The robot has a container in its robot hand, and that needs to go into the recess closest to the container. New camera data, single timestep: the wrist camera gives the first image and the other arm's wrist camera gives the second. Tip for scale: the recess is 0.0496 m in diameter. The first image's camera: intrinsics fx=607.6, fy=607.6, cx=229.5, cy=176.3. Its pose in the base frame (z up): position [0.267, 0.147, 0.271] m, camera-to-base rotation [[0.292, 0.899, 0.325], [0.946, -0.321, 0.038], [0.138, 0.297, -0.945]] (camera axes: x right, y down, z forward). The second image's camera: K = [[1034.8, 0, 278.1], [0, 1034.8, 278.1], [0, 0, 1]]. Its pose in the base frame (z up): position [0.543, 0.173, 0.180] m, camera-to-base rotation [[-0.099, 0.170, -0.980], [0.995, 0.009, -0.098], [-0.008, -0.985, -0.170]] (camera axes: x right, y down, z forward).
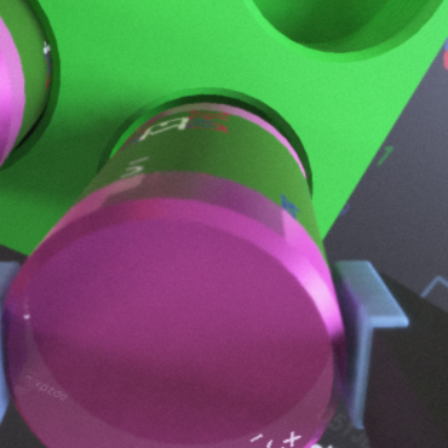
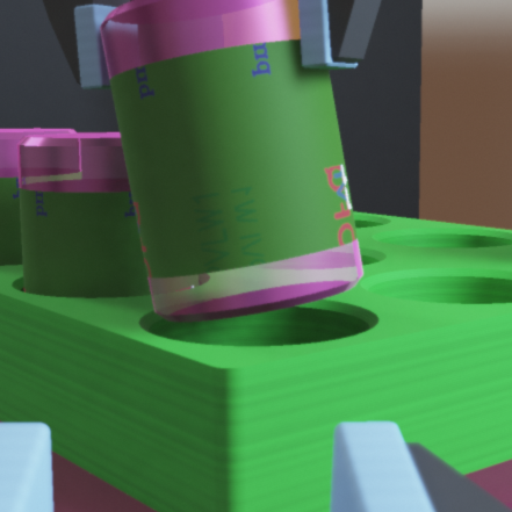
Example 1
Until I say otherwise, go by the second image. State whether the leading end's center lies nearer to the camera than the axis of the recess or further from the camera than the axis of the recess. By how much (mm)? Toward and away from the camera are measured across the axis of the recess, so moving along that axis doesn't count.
0.5 mm further
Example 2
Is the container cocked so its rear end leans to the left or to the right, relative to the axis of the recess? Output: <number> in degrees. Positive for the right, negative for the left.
-10
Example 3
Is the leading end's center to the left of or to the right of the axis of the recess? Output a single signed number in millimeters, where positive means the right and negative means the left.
0.3
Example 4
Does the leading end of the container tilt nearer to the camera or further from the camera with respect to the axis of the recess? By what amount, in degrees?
4° nearer
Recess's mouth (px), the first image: (205, 196)
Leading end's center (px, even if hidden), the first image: (208, 200)
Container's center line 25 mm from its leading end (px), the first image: (198, 243)
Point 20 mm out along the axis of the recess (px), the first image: (215, 227)
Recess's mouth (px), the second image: (259, 318)
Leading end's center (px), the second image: (260, 300)
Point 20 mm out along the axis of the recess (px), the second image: (258, 229)
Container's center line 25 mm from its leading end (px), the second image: (240, 190)
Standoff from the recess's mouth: 4.1 mm
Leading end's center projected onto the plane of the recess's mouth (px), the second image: (260, 318)
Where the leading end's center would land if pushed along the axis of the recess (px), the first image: (206, 194)
